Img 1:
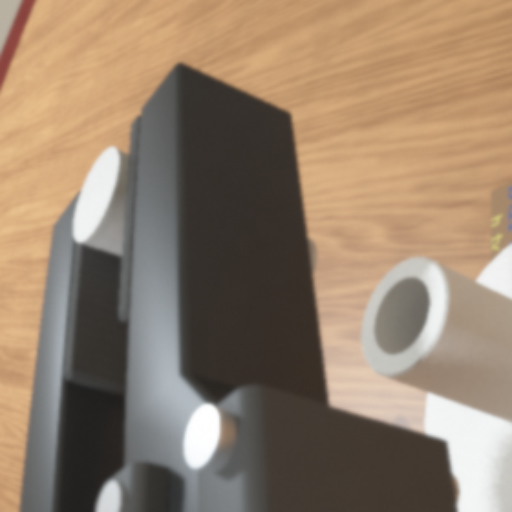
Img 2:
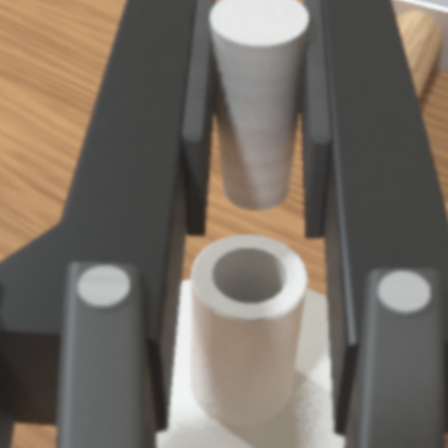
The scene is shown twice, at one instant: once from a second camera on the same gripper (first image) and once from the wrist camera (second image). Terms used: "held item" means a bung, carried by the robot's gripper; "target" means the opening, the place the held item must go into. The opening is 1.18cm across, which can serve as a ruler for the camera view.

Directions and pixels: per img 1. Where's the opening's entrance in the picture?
(401, 315)
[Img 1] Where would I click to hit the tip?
(295, 270)
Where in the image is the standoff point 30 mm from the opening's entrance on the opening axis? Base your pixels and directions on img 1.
(229, 242)
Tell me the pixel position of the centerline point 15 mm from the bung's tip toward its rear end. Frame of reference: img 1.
(198, 233)
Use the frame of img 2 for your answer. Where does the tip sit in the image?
(256, 187)
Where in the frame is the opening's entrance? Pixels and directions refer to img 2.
(249, 275)
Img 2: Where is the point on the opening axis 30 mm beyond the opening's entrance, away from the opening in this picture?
(260, 130)
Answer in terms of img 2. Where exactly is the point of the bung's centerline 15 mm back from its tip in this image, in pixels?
(257, 106)
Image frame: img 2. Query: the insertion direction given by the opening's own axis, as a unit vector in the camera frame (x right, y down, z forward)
[-0.04, 0.83, 0.56]
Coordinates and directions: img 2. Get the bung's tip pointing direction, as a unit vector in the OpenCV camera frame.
[0.00, 0.82, 0.57]
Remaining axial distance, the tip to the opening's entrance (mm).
19 mm
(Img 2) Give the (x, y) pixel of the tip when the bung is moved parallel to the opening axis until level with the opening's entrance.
(249, 274)
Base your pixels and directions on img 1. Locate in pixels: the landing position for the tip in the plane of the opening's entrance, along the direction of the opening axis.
(401, 315)
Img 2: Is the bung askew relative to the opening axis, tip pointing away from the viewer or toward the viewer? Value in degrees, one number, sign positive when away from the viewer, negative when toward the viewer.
0
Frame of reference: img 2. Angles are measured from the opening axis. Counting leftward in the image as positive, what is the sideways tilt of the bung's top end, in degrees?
2°
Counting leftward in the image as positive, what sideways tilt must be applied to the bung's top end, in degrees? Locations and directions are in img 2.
-2°
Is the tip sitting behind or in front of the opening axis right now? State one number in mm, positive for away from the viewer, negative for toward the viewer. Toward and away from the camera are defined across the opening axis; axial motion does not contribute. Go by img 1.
0
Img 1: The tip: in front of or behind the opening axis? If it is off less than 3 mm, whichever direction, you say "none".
none
